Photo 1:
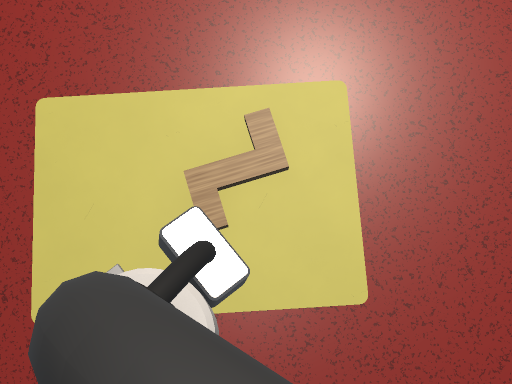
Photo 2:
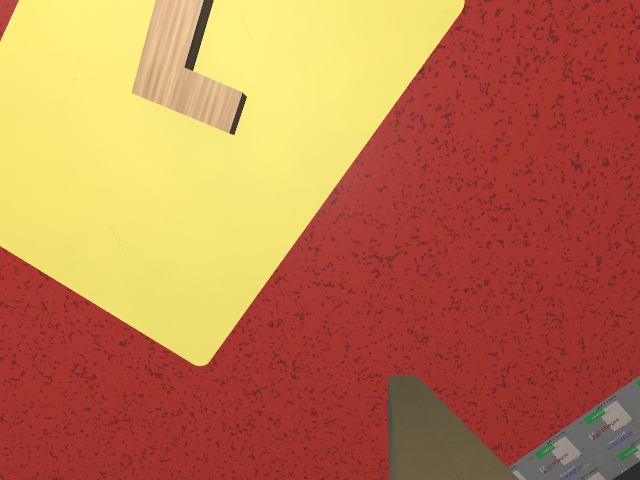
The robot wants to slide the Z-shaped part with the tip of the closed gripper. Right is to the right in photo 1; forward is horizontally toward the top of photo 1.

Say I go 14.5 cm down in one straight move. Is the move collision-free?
Yes.
